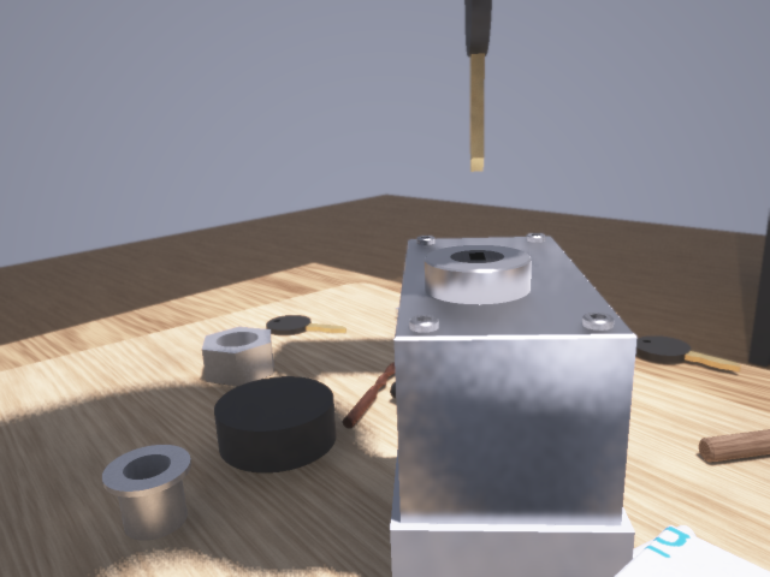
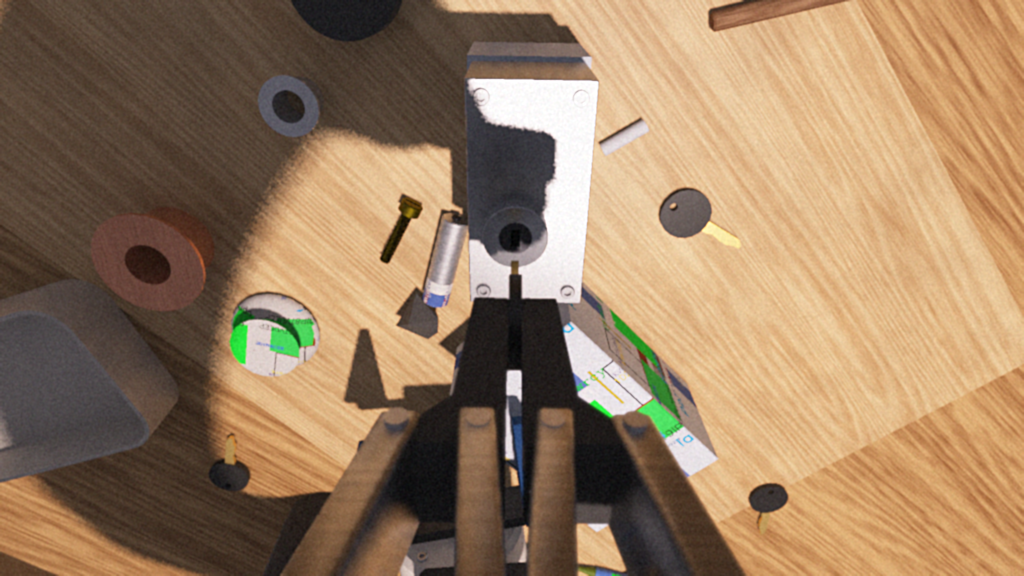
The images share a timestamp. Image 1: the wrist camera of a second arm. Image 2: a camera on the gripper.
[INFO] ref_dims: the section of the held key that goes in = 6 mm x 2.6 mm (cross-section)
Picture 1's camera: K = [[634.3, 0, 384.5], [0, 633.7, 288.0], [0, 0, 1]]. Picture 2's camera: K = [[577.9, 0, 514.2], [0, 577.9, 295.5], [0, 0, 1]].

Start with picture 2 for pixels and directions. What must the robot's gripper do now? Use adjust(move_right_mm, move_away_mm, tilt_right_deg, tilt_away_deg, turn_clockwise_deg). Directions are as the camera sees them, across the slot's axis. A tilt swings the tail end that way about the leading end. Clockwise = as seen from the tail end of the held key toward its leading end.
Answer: adjust(0.2, -0.3, 0, 0, 0)
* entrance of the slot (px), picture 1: (477, 256)
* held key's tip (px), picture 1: (476, 171)
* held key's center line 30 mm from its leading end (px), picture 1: (477, 20)
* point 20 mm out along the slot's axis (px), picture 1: (477, 166)
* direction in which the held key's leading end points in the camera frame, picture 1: [0.04, 0.96, 0.29]
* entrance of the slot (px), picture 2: (515, 238)
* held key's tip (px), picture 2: (514, 262)
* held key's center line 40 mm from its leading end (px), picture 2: (514, 329)
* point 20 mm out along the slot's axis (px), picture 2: (515, 263)
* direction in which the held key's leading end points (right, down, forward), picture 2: [0.00, -0.49, 0.87]
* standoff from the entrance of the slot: 19 mm
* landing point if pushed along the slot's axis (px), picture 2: (514, 239)
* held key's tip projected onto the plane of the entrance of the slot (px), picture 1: (476, 256)
